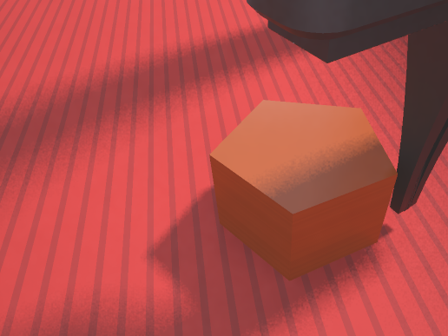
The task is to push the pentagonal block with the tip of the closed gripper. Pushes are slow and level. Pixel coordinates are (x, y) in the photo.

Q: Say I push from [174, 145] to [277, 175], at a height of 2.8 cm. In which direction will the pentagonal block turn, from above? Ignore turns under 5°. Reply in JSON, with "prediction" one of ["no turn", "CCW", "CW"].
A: {"prediction": "CCW"}
